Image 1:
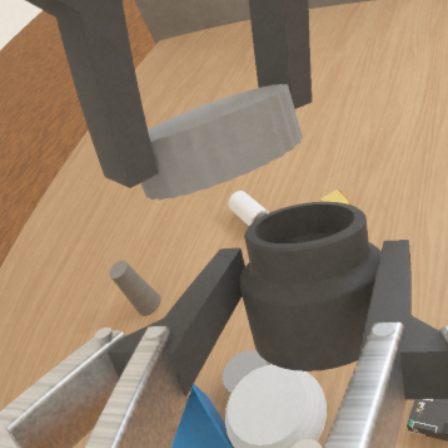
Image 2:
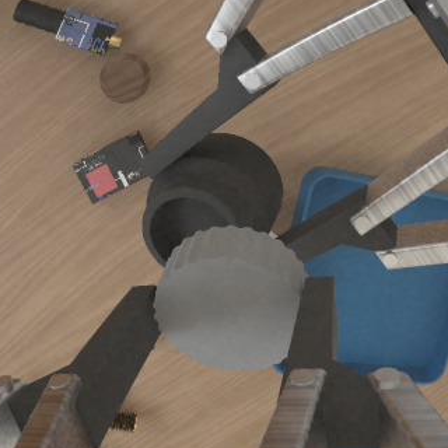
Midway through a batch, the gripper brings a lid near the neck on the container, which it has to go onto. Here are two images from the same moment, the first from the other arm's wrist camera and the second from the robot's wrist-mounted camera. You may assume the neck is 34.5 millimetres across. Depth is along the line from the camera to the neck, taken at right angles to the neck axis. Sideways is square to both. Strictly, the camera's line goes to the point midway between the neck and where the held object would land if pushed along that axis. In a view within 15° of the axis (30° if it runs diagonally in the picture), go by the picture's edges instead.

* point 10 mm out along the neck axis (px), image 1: (299, 188)
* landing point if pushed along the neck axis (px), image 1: (240, 251)
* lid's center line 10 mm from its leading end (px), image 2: (230, 311)
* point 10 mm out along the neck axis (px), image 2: (180, 254)
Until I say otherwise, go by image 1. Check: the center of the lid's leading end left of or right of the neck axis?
left
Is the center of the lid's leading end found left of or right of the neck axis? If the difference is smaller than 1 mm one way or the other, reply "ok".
left
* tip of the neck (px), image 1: (304, 222)
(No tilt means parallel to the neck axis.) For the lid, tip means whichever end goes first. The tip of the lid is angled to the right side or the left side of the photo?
It is angled to the right side.
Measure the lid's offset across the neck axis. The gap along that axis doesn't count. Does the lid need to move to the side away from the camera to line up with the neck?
Yes
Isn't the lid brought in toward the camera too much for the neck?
Yes
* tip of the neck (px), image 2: (191, 237)
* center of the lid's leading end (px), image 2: (236, 286)
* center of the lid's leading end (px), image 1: (222, 162)
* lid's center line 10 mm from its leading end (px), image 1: (209, 123)
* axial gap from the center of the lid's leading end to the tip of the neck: 23.8 mm
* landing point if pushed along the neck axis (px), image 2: (258, 241)
